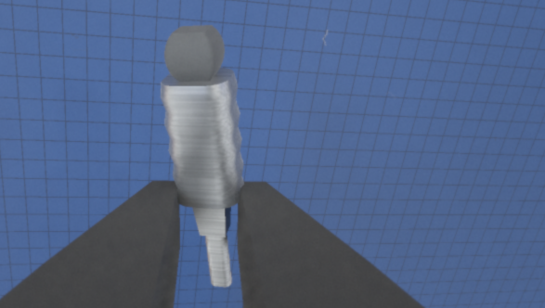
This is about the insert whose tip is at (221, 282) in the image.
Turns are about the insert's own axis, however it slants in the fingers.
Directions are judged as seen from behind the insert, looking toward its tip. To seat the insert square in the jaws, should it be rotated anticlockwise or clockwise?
Anticlockwise
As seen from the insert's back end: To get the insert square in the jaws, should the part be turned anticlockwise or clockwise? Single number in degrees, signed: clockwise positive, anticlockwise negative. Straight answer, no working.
-16
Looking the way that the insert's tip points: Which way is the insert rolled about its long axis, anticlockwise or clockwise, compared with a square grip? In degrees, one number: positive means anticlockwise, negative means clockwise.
-16
